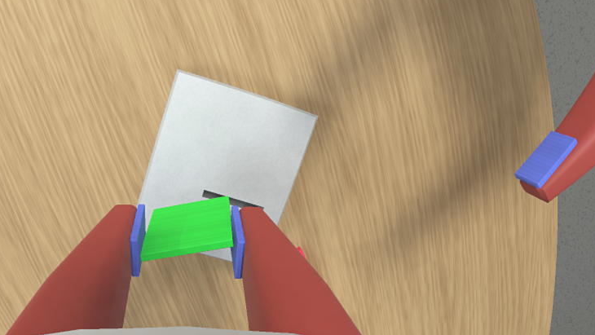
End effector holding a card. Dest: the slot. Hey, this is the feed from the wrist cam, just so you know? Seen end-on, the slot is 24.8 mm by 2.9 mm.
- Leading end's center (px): x=191, y=205
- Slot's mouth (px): x=233, y=202
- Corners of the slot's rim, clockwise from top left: x=204, y=189, x=264, y=207, x=261, y=214, x=201, y=196
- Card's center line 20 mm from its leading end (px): x=188, y=231
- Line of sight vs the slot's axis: 19°
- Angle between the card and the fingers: 5°
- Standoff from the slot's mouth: 30 mm
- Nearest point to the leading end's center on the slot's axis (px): x=245, y=229
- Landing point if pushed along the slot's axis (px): x=188, y=181

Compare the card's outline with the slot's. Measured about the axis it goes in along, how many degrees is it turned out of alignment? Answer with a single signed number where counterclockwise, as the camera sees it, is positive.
+29 degrees

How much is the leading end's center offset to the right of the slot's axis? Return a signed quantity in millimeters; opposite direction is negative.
-14

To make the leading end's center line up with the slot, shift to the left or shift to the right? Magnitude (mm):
14 mm right

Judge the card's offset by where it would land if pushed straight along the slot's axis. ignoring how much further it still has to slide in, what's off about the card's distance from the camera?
it's too close

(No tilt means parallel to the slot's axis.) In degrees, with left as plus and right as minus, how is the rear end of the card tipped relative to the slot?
+5°

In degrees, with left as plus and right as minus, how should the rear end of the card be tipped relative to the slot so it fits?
-5°

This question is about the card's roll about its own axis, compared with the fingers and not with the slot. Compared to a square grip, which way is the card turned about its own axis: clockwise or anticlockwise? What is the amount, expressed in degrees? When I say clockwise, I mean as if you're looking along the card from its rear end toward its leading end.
13° anticlockwise
